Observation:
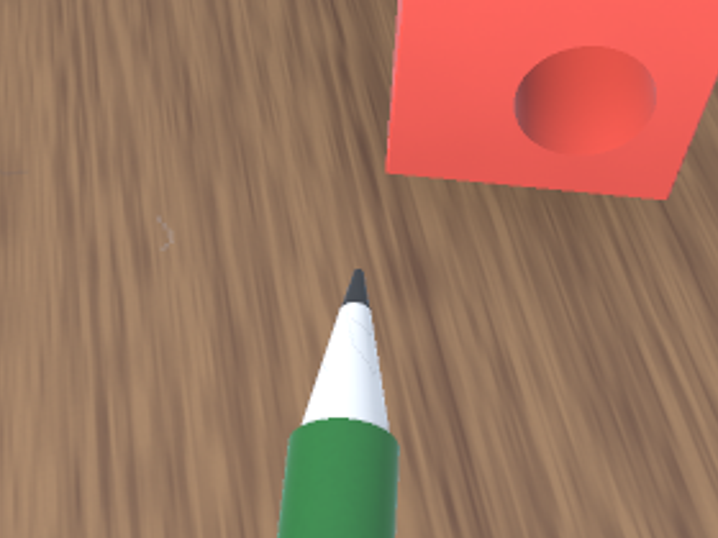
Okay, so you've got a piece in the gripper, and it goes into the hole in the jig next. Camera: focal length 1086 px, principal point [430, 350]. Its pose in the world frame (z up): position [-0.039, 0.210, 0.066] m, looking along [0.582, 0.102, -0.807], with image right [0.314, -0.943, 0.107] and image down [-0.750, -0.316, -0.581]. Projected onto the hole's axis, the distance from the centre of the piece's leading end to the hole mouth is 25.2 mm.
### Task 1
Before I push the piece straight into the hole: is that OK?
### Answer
Not yet. Shift the piece 26.5 mm right and 2.3 mm towards the camera. Then guide it straight in.
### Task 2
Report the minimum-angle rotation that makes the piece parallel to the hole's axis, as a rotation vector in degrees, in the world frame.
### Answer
[0, 0, 0]
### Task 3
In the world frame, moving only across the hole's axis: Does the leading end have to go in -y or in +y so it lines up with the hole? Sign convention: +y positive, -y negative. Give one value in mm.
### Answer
-24.8
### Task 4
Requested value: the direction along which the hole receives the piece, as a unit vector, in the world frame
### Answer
[0.96, 0.29, 0.00]
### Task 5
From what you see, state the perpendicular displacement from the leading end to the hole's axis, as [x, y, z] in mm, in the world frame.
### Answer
[7.5, -24.8, 5.9]
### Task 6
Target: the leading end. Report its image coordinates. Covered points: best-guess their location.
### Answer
[358, 271]
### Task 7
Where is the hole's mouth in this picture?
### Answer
[584, 103]
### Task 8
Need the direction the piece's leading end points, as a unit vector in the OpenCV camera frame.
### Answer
[0.03, -0.81, 0.59]
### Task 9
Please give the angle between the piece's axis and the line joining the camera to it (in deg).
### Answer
50°
